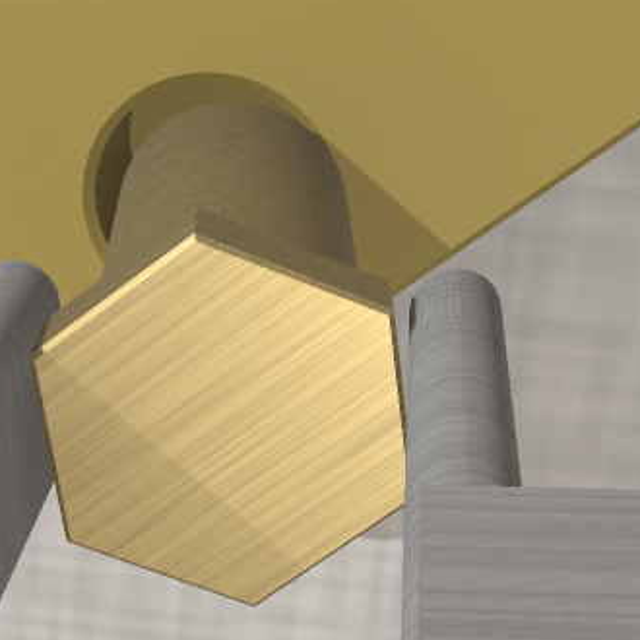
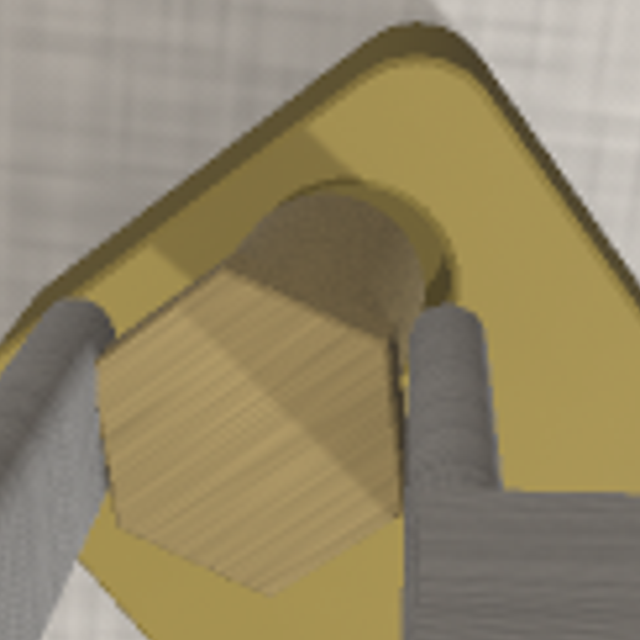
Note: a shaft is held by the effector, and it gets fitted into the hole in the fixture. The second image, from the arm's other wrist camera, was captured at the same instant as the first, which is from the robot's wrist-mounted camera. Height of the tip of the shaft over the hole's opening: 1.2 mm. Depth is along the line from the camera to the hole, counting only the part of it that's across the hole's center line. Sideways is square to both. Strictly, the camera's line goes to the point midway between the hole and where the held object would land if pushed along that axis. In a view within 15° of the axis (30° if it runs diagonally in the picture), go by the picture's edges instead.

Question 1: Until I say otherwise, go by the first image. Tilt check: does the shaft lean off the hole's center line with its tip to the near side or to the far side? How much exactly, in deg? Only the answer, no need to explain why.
0°
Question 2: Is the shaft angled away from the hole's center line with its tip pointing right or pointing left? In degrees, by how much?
left, 5°
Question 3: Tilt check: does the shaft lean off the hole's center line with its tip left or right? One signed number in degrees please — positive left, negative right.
5
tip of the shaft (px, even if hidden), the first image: (233, 208)
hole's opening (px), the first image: (211, 201)
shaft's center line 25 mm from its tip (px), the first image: (231, 283)
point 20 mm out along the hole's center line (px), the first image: (191, 253)
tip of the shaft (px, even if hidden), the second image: (330, 285)
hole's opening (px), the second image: (350, 285)
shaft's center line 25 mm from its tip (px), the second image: (302, 337)
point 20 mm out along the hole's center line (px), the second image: (343, 331)
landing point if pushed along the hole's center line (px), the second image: (331, 282)
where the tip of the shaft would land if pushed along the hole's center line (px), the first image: (234, 205)
